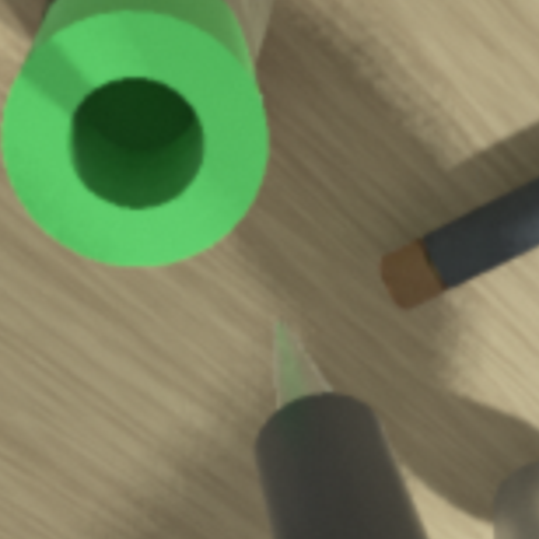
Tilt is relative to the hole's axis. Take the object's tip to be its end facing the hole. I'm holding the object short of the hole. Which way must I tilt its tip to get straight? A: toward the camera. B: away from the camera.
B

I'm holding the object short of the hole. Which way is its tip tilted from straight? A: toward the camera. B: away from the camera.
A

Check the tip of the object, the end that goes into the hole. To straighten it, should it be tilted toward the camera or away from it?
Away from it

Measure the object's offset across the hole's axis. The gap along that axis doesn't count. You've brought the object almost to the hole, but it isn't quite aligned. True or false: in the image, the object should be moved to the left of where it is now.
True

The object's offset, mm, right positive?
14.1 mm

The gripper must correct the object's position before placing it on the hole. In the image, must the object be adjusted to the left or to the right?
To the left

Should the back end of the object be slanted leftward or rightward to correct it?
It should be slanted leftward.

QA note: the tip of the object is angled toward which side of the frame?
Left

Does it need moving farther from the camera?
No.
